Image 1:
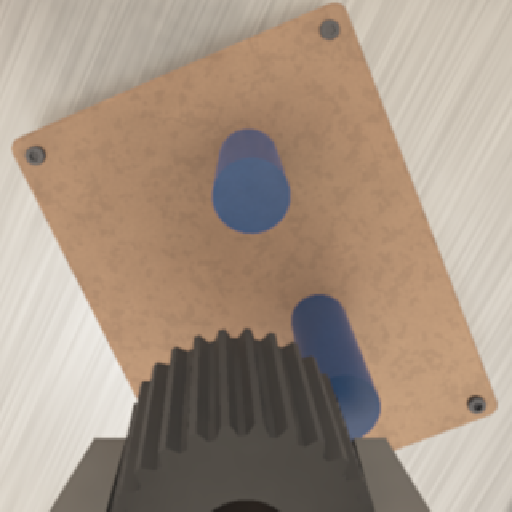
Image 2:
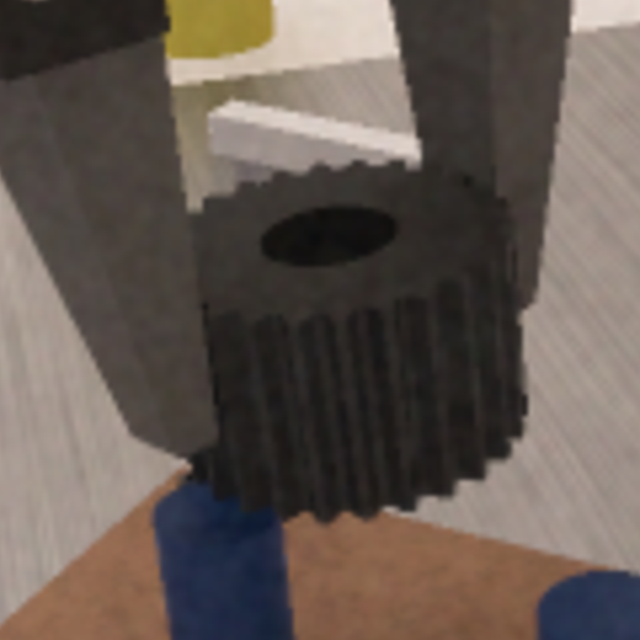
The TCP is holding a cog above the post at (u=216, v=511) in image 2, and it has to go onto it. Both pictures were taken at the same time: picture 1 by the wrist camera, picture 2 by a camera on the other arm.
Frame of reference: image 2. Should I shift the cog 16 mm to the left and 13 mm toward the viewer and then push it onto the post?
No. Swing the cog's back end 3.4 deg to the right, pivoting on its leading end. Then make that move, and guide it straight on.
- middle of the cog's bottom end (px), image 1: [235, 422]
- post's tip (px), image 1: [344, 408]
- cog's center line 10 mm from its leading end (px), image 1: [238, 466]
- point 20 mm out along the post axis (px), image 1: [370, 499]
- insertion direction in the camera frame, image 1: [0.00, -0.16, 0.99]
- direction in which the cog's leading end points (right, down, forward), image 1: [-0.05, -0.18, 0.98]
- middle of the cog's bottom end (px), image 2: [355, 427]
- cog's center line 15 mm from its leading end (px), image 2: [338, 307]
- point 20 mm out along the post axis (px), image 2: [195, 343]
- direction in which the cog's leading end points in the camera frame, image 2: [0.11, 0.79, 0.60]
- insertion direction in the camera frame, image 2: [0.05, 0.80, 0.60]
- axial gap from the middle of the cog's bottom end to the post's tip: 1 mm
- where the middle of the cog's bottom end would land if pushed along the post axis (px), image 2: [356, 437]
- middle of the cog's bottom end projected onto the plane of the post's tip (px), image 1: [235, 417]
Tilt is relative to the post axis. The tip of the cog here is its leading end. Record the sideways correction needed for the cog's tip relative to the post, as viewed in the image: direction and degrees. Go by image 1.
Right, 2.9°
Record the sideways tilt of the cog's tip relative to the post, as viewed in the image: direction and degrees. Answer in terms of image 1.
Left, 2.9°
